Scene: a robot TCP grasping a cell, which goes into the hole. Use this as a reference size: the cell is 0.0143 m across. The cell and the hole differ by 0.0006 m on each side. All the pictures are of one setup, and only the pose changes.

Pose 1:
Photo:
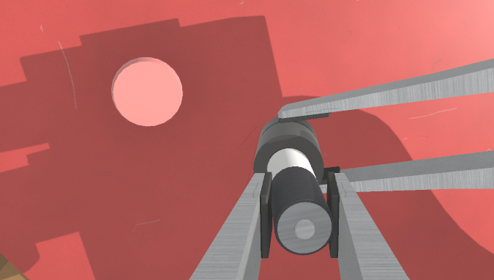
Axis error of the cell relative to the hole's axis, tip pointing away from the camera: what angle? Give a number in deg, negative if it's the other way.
0
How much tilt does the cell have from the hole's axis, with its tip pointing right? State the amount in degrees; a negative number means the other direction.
-4
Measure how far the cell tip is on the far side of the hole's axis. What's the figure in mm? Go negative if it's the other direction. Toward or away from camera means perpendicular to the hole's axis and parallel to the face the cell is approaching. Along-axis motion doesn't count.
-3
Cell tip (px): [288, 168]
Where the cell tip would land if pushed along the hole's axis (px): [288, 161]
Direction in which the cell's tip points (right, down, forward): [-0.11, -0.25, 0.96]

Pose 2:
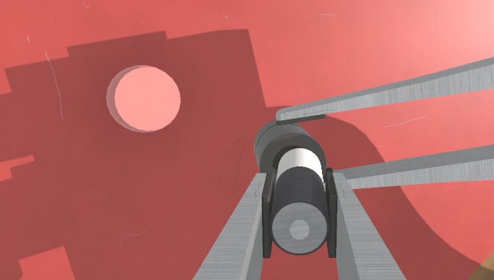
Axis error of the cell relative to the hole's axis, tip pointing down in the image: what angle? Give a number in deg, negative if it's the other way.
-3
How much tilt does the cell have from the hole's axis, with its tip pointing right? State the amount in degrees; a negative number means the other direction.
8
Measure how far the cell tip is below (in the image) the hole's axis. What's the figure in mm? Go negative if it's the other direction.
-3
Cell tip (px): [299, 168]
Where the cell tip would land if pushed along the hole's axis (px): [293, 158]
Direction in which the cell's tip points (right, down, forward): [-0.01, -0.25, 0.97]

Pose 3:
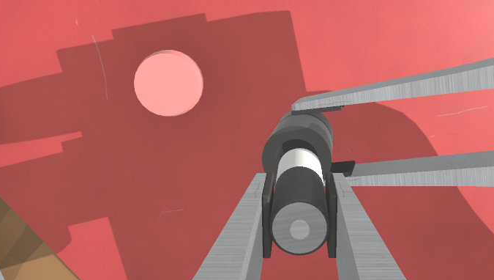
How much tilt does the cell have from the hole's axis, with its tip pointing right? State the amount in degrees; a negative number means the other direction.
-4
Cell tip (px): [299, 168]
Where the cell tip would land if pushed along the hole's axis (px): [301, 160]
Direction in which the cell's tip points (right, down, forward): [-0.01, -0.25, 0.97]

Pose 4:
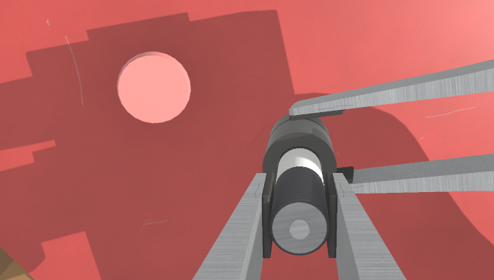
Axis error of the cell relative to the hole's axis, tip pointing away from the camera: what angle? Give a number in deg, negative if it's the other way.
0
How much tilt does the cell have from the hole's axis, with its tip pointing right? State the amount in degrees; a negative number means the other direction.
0
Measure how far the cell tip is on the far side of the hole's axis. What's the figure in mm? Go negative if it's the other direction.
0
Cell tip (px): [299, 168]
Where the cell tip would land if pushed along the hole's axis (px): [299, 168]
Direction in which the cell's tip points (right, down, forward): [-0.01, -0.25, 0.97]

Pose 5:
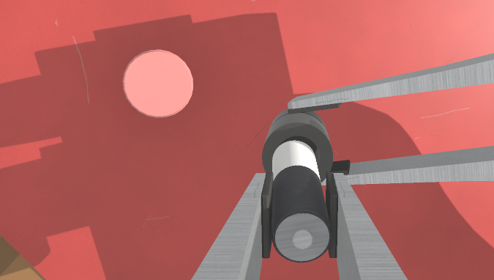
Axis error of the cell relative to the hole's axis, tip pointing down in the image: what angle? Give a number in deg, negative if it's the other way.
-8
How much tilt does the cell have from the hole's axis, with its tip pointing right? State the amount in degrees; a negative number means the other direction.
-3
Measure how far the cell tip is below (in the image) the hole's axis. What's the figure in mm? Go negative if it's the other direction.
-1
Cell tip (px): [293, 160]
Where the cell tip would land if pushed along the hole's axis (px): [294, 154]
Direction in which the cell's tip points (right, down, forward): [-0.06, -0.35, 0.93]

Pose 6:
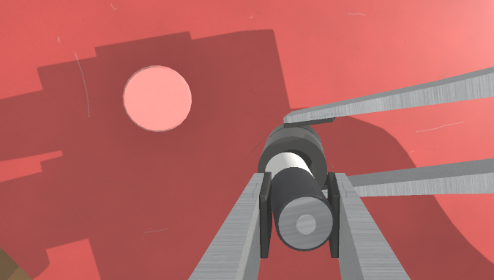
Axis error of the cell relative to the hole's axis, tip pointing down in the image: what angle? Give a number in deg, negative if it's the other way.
0
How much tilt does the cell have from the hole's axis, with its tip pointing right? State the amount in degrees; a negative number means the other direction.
-7
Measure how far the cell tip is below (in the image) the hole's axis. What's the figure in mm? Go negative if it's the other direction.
-2
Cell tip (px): [286, 173]
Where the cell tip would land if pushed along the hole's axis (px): [287, 165]
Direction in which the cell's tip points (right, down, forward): [-0.13, -0.20, 0.97]

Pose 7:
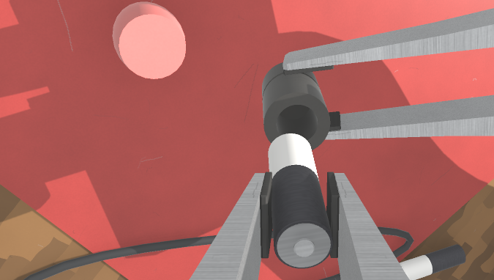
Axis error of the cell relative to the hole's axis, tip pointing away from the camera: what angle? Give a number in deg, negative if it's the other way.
0
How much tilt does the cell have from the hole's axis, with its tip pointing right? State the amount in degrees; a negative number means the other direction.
0
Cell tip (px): [289, 152]
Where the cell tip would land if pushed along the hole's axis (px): [285, 125]
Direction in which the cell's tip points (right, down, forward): [-0.10, -0.44, 0.89]

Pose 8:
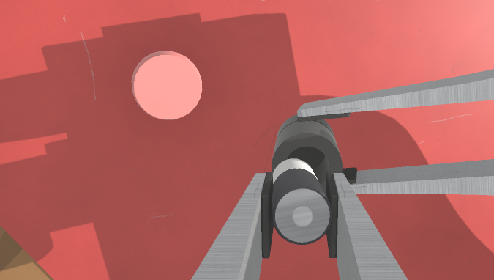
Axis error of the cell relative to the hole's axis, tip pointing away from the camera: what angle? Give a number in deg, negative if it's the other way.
8
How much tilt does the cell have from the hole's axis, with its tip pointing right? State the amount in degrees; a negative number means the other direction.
-3
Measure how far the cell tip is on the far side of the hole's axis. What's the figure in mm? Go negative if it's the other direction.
2
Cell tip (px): [293, 179]
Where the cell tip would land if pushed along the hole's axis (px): [293, 173]
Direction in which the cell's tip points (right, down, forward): [-0.07, -0.12, 0.99]
